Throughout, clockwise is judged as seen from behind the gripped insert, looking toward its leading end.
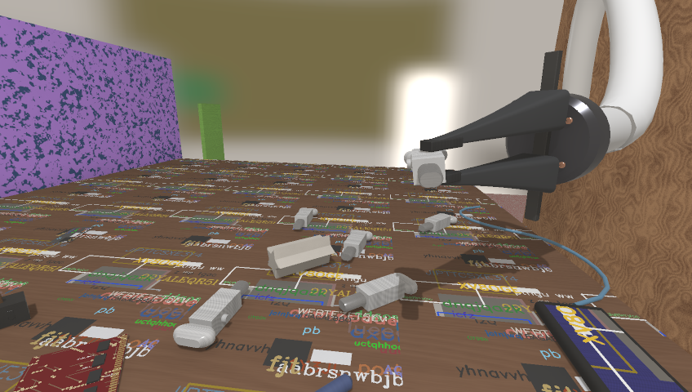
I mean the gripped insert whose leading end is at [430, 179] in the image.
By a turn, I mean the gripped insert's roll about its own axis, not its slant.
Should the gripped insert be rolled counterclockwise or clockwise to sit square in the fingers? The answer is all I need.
counterclockwise
